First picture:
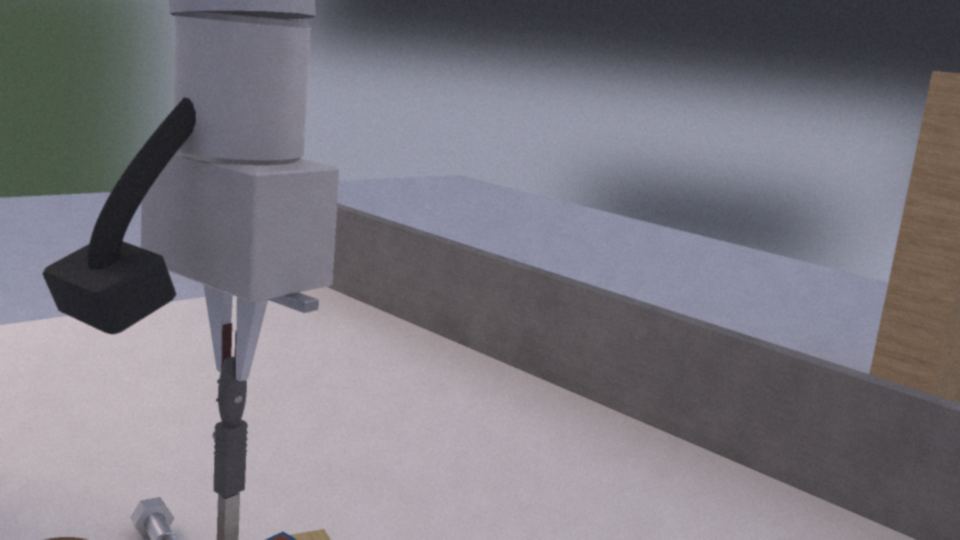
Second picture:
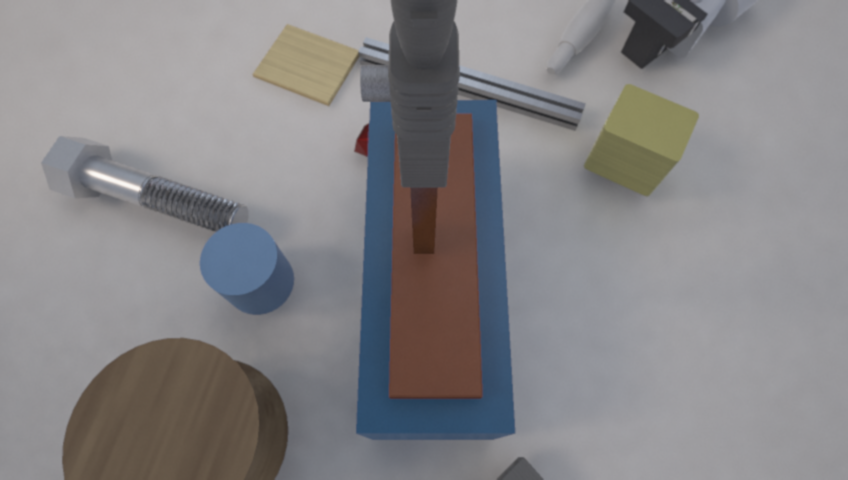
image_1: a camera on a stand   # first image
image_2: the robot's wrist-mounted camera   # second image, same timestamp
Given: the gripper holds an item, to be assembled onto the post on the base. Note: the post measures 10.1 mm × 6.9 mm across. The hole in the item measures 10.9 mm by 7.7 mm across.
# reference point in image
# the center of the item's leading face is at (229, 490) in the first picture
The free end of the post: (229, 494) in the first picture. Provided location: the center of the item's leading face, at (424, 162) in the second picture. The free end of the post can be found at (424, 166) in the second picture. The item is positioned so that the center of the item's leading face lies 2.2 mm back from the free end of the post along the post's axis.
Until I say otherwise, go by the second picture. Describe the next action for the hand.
It's lined up and straight, so slide it straight on.

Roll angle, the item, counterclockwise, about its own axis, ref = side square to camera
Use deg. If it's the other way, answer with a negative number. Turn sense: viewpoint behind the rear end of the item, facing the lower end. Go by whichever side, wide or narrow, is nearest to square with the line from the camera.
0
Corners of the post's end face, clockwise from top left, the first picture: (217, 494), (232, 489), (240, 493), (225, 499)
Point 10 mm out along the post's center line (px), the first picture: (229, 478)
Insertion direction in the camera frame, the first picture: [-0.09, 0.97, 0.24]
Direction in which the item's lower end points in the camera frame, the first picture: [-0.09, 0.97, 0.24]
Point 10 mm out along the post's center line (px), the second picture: (424, 145)
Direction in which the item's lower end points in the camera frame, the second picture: [0.00, 0.37, 0.93]
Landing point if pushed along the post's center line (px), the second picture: (424, 166)
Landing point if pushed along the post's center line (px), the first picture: (229, 494)
